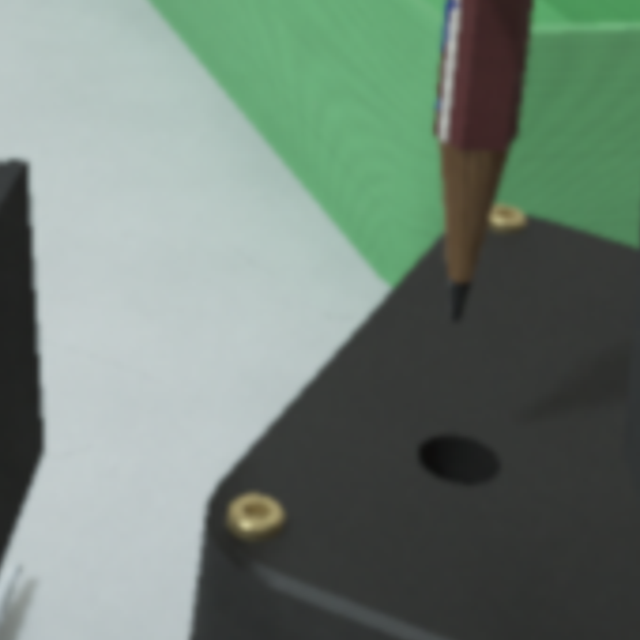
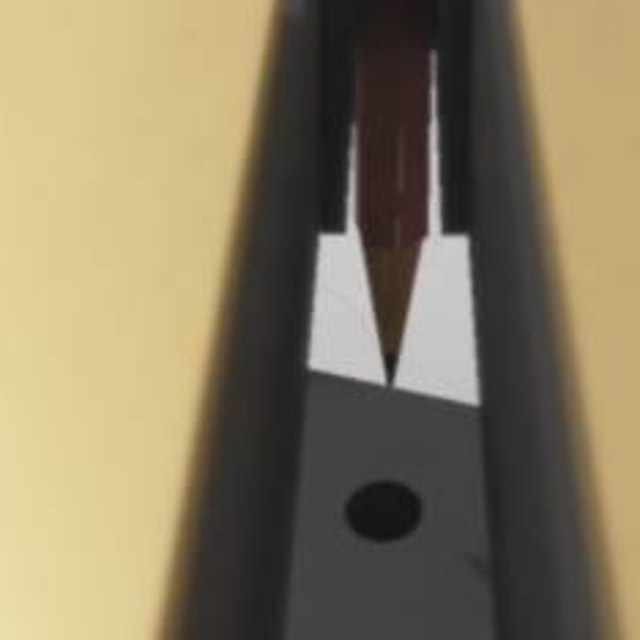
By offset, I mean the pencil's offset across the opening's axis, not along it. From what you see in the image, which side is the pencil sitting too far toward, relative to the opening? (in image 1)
The left
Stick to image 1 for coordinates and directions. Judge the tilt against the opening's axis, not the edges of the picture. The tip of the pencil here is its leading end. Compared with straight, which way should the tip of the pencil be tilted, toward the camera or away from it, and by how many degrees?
Away from the camera, 2°
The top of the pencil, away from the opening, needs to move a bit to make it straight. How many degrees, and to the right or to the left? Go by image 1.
5° to the right
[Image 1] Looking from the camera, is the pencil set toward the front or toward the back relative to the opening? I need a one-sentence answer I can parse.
It is set toward the back.
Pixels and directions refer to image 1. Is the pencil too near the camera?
No
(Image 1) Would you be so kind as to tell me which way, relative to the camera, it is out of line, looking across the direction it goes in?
Away from the camera
